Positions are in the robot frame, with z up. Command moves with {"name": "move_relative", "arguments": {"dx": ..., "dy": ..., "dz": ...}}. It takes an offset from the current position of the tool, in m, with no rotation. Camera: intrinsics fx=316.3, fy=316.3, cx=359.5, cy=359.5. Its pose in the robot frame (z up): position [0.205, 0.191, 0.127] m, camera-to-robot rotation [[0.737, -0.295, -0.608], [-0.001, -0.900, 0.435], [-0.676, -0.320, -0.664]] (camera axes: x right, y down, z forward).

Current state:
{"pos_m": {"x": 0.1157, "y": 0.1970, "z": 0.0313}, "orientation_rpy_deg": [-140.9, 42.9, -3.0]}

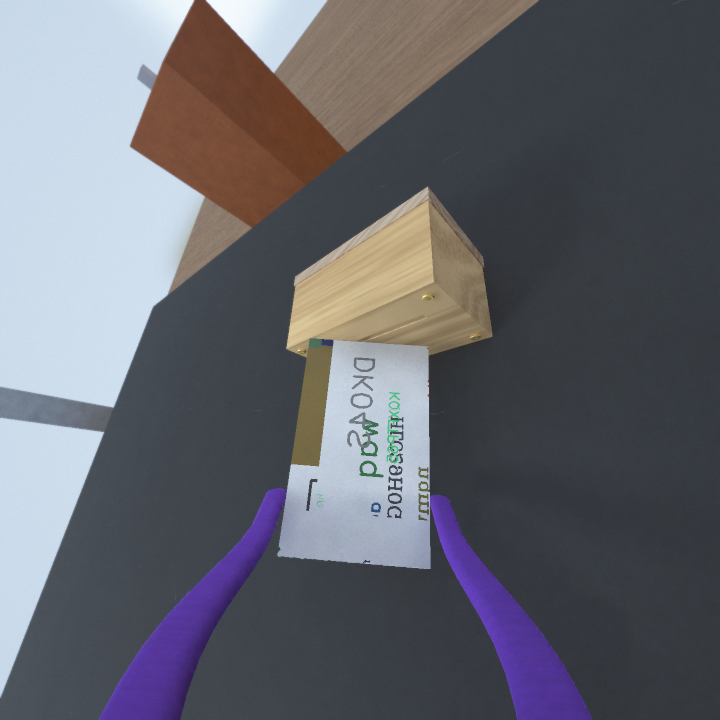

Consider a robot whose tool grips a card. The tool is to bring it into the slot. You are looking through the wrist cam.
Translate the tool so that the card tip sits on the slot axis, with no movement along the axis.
{"name": "move_relative", "arguments": {"dx": 0.0027, "dy": -0.0001, "dz": 0.0016}}
